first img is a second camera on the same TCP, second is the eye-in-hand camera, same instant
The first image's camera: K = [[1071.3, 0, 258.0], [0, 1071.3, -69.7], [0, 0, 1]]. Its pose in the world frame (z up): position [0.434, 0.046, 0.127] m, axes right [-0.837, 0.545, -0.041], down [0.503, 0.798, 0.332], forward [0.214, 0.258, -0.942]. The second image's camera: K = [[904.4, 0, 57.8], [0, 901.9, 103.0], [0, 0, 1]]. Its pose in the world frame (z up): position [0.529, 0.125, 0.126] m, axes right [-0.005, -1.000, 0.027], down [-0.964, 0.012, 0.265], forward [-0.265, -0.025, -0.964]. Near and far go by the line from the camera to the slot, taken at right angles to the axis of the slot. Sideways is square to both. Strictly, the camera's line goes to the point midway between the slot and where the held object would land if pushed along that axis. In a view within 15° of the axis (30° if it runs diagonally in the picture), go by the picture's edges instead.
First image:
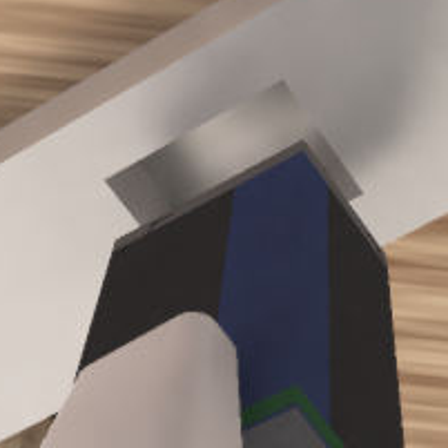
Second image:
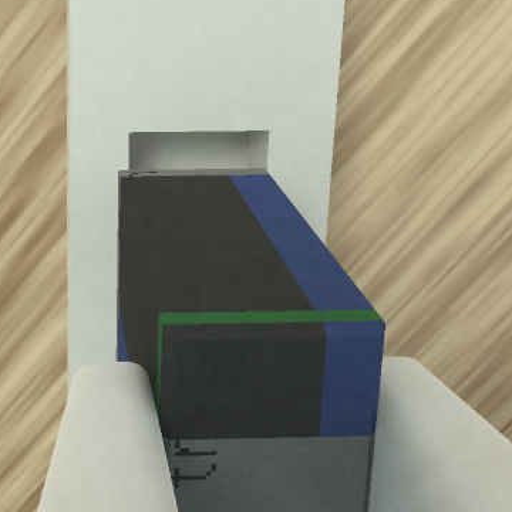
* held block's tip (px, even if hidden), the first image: (250, 243)
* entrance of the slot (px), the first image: (233, 186)
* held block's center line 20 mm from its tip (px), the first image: (238, 368)
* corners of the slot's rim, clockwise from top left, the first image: (103, 180), (282, 79), (364, 193), (187, 286)
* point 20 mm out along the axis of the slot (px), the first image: (221, 291)
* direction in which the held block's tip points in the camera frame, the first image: [0.05, -0.34, 0.94]
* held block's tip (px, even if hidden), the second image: (187, 264)
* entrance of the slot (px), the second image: (195, 224)
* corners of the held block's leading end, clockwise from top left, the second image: (123, 173), (257, 172), (247, 349), (121, 351)
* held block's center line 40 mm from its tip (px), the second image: (266, 465)
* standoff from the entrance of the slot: 0.9 cm
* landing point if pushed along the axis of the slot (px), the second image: (176, 233)
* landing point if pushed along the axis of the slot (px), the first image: (254, 197)
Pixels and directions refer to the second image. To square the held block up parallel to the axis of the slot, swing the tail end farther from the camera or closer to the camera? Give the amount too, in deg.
farther, 1°
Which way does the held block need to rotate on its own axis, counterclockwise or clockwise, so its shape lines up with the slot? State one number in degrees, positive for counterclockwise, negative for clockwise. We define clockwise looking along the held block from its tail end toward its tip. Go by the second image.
0
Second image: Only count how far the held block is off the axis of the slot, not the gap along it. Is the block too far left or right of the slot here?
left
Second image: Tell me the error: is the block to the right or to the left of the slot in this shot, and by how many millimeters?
To the left, 3 millimeters
